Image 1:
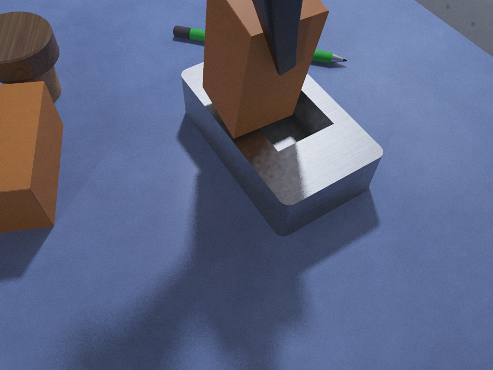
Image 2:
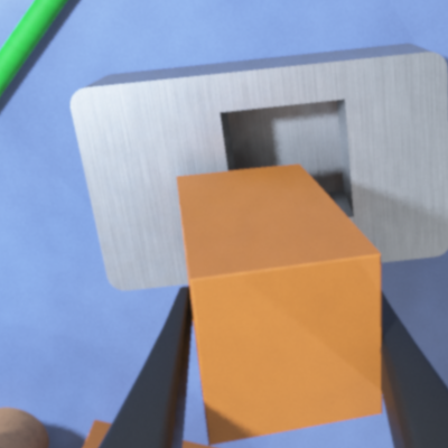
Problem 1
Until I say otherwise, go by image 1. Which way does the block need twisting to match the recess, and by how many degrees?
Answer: Counterclockwise, 3°
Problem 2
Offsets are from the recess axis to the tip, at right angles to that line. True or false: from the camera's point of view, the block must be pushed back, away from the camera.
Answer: False
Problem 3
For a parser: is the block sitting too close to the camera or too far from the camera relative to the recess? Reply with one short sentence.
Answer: It is too far from the camera.
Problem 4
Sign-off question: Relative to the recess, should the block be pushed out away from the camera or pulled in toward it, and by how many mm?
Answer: In toward the camera, 3 mm
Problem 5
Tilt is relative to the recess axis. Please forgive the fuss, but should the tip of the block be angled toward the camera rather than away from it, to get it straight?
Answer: Yes
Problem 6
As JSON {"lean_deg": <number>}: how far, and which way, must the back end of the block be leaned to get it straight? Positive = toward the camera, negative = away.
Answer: {"lean_deg": -8}
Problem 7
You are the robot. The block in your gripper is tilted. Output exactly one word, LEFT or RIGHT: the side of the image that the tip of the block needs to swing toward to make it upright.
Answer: RIGHT
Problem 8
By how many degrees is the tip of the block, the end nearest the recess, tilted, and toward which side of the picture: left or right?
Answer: 6° to the left
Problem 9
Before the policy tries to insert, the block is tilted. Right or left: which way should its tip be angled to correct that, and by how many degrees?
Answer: Right, 6 degrees
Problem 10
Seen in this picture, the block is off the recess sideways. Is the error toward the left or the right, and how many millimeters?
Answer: Toward the left, 22 mm
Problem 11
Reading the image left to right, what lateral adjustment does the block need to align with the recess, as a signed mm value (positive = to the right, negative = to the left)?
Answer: +22 mm
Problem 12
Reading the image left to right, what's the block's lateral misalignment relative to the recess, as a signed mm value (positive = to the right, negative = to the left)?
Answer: -22 mm
